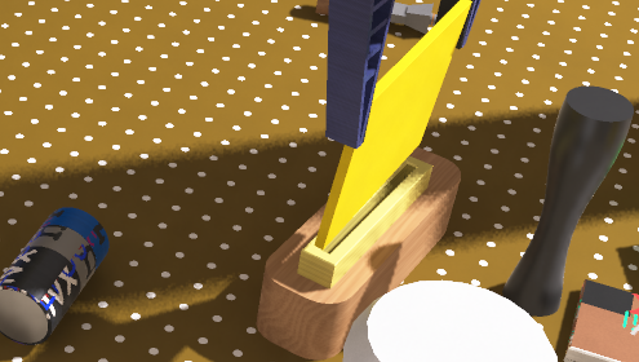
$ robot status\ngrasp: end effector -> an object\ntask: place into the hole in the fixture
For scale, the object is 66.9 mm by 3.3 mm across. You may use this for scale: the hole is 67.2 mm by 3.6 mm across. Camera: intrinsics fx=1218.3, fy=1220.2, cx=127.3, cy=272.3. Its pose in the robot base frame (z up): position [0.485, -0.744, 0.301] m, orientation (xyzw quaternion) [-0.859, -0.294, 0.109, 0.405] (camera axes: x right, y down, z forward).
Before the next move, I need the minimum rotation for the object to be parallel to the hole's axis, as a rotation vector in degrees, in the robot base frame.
[-6, -7, 0]
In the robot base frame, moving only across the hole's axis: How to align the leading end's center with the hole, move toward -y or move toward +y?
+y
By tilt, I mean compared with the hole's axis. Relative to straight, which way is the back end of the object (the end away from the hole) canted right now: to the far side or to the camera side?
Camera side
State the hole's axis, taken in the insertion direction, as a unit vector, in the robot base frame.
[0.00, 0.00, -1.00]
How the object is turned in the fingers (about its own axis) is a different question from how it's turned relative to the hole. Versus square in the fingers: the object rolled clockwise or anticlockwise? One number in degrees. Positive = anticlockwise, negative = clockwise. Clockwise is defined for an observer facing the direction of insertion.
-1
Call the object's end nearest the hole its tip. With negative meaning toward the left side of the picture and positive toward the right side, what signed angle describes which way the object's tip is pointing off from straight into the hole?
-4°
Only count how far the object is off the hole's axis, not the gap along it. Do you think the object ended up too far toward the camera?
Yes
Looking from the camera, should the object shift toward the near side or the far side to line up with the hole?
Far side
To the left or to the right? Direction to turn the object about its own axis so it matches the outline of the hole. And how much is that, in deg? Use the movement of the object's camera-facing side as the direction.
0 deg
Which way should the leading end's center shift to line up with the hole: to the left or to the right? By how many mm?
1.4 mm right
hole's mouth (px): [370, 205]
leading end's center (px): [369, 192]
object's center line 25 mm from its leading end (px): [387, 138]
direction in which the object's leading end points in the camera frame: [-0.09, 0.65, 0.76]
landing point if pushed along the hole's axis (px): [358, 242]
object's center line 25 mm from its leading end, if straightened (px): [383, 130]
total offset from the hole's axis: 23.4 mm
